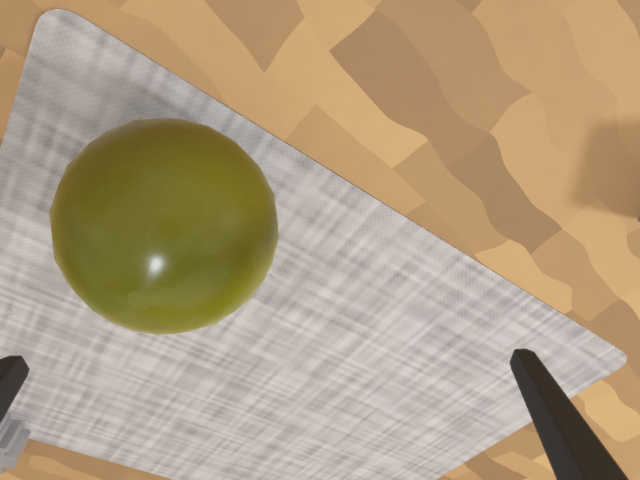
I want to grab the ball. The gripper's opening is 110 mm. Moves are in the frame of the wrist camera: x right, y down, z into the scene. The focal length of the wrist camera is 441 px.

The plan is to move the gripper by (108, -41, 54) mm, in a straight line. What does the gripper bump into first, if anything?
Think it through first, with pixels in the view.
Path of the gripper's tip: (270, 359) to (598, 201)
Height above the table: 69 mm to 4 mm
After 22 mm, a finger hits the ball at (125, 317).
Answer: The ball

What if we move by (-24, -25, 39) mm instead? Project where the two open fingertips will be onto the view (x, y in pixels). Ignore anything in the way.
(33, 247) and (382, 244)

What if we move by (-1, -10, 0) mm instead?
(23, 318) and (509, 312)

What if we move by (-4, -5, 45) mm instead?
(107, 309) and (441, 305)

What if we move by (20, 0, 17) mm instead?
(146, 344) and (560, 339)

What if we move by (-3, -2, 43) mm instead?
(106, 320) and (445, 316)

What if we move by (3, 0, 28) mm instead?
(100, 336) and (480, 331)

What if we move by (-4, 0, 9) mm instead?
(36, 352) and (481, 346)
